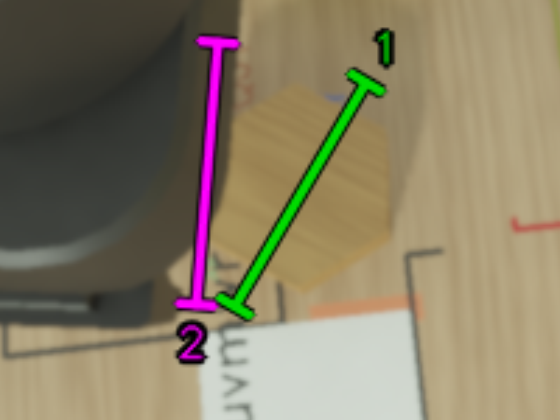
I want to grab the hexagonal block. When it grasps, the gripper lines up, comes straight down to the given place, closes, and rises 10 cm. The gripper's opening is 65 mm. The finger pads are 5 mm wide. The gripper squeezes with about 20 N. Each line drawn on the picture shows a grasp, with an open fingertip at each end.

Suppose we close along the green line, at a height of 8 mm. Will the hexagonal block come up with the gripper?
Yes.
